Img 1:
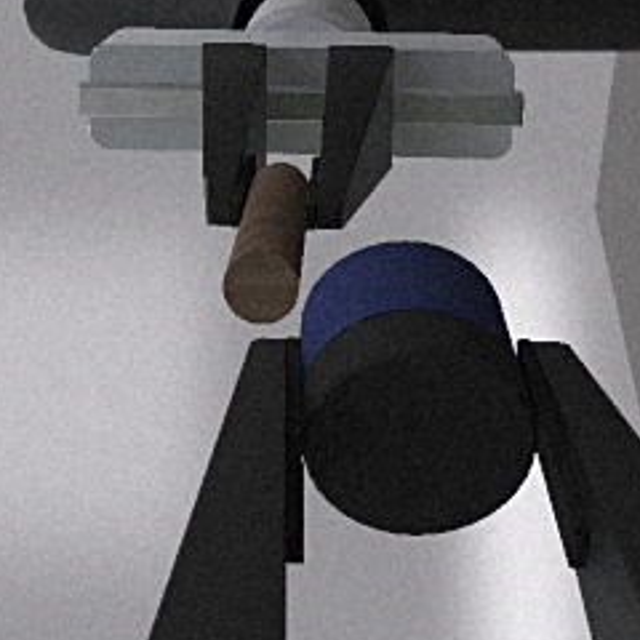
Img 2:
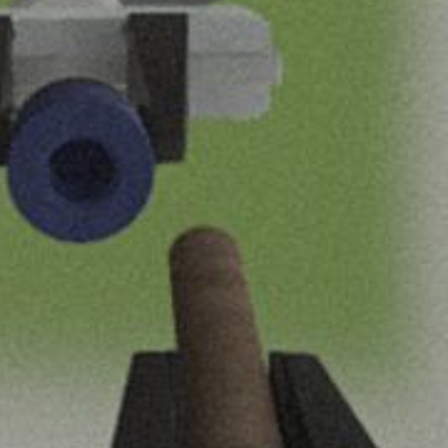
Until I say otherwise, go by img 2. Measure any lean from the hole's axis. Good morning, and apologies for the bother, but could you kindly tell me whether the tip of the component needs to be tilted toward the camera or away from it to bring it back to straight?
Away
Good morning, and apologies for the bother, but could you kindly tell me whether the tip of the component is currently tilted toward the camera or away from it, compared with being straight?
Toward
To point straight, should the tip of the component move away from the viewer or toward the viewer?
away
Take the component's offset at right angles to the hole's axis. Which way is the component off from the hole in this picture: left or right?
right
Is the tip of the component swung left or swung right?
It's swung right.
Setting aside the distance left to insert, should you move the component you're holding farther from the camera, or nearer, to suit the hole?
Nearer
